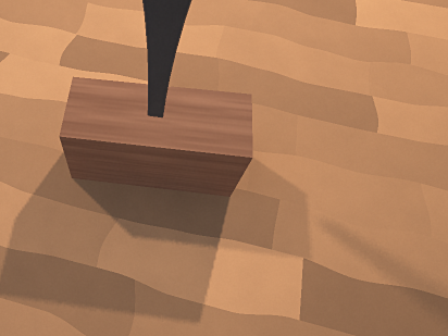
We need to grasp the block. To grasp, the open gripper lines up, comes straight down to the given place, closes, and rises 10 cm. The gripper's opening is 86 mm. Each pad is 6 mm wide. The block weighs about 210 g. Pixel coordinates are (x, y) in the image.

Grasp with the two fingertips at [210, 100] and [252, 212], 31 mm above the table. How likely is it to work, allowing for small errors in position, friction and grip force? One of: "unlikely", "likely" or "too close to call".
too close to call
